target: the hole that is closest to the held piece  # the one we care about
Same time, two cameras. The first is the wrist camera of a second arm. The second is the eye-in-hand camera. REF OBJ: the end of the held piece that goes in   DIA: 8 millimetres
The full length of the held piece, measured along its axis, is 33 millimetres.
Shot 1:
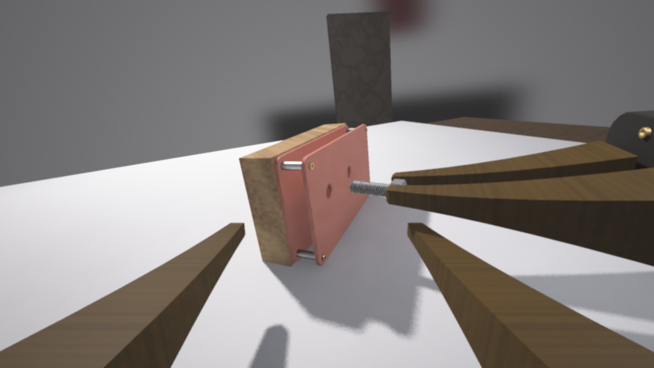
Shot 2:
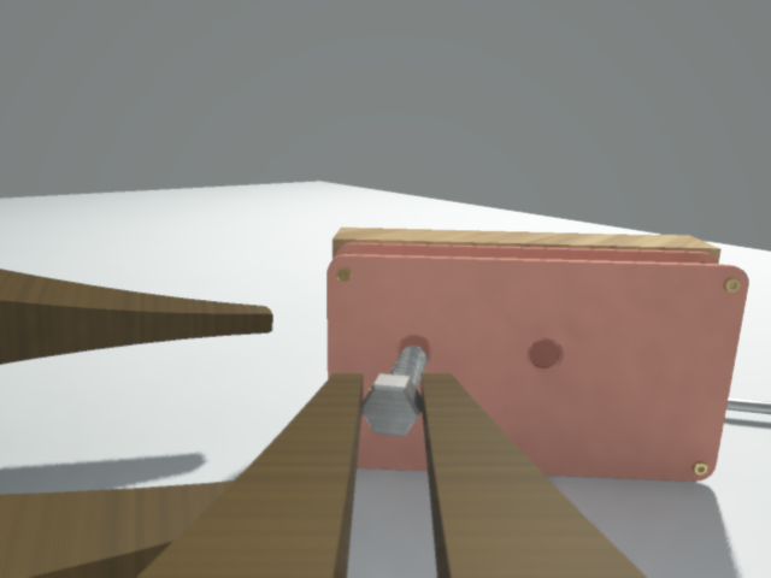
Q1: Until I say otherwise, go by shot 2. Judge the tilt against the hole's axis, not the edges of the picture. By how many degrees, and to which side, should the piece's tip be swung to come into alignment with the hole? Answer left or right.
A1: 10 degrees, left

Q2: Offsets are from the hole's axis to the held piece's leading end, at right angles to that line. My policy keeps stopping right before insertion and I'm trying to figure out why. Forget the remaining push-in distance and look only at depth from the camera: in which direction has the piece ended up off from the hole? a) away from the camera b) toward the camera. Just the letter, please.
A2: b

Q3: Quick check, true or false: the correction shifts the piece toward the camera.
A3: False

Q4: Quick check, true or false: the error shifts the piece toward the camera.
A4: True
